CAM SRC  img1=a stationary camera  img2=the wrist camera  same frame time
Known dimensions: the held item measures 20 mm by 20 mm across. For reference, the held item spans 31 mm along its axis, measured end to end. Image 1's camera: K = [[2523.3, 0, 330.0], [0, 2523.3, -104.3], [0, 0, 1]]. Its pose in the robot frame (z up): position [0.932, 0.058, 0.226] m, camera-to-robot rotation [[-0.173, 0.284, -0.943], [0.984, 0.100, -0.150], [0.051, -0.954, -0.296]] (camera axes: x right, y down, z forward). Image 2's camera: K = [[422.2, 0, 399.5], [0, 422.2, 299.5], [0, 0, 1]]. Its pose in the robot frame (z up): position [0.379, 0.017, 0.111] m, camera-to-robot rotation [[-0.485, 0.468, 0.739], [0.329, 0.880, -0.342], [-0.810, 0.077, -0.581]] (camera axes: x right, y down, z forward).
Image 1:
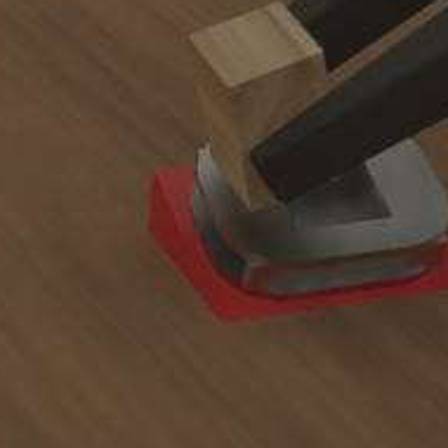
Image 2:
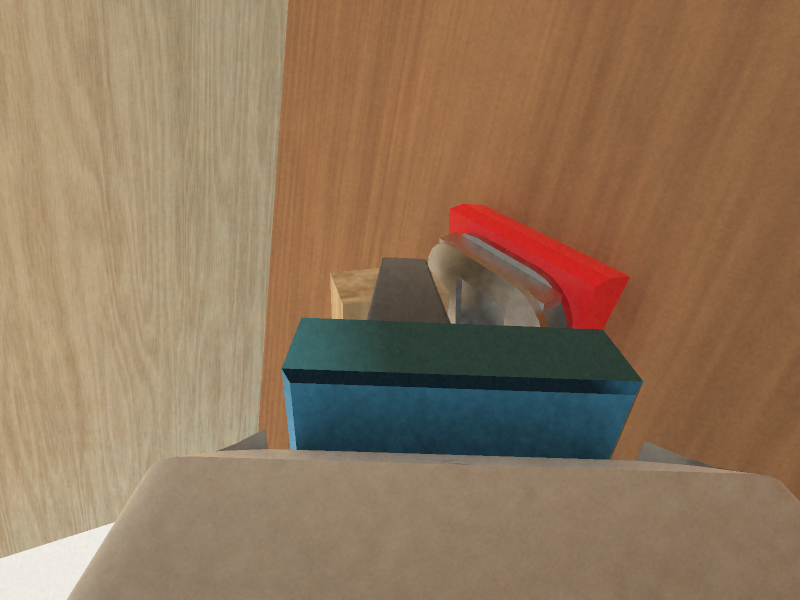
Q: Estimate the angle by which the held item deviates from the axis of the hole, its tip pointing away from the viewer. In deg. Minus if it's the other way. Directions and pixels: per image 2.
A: -5

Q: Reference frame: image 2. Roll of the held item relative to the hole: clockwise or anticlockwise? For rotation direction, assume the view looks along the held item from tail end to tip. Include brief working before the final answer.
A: Across its tip, its midline runs from [431, 332] to [436, 277]
Matched to the hole, that would run from [430, 331] to [438, 278]
So it's rolled about 5° anticlockwise
Final answer: Anticlockwise

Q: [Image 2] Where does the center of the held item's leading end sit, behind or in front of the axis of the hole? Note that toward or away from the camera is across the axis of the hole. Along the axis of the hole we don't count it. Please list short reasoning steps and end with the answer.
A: Image 2: tip at [434, 305], hole at [477, 319]
Image 1: tip at [275, 166], hole at [327, 187]
Let g be the gap along the axis, d the offset away from image 2's camera, and s the offset downward in image 2
s ≈ -9.5 mm
In image 2 it looks 10.1 mm out along the axis: 0.85 g + 0.53 d + 0.02 s = 10.1
In image 1 it looks 1.7 mm out along the axis: 0.75 g - 0.64 d - 0.15 s = 1.7
Solving: g = 7.1 mm, d = 7.9 mm
Final answer: Behind
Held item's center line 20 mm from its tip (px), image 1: [262, 87]
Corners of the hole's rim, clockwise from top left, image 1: [262, 158], [356, 147], [393, 217], [297, 229]
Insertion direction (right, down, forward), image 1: [-0.18, 0.80, 0.57]
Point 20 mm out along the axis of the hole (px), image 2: [423, 346]
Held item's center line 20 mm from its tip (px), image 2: [372, 313]
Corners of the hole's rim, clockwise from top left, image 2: [456, 275], [505, 309], [499, 363], [455, 327]
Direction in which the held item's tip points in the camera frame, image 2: [0.95, -0.11, 0.29]
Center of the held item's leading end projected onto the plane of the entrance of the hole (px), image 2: [452, 297]
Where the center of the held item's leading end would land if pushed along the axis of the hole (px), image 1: [270, 192]
